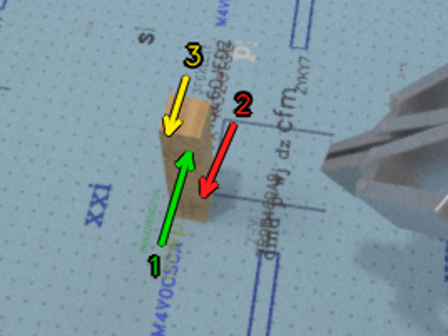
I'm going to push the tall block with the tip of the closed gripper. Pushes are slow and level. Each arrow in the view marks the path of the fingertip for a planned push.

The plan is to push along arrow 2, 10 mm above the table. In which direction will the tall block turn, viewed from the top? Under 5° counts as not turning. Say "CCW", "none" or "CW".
CW
